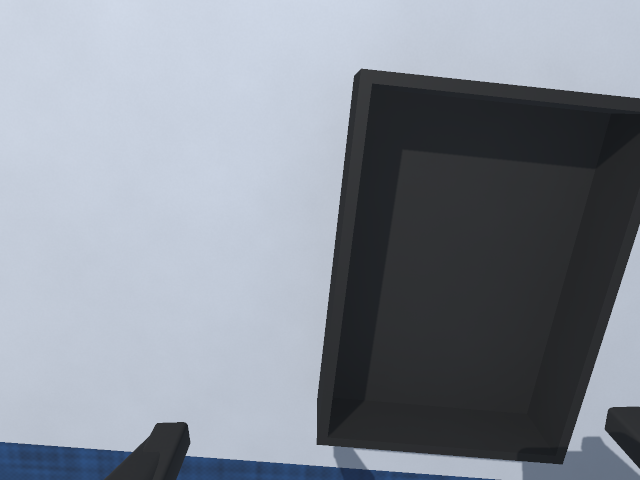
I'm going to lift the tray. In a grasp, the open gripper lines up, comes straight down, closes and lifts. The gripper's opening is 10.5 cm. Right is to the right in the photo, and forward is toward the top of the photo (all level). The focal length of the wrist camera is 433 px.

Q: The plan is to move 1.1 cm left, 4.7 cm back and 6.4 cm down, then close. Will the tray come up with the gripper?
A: Yes

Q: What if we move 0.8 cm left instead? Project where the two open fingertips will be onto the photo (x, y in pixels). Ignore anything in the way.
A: (159, 432) and (574, 418)

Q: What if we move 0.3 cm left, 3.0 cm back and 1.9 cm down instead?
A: (206, 470) and (540, 458)
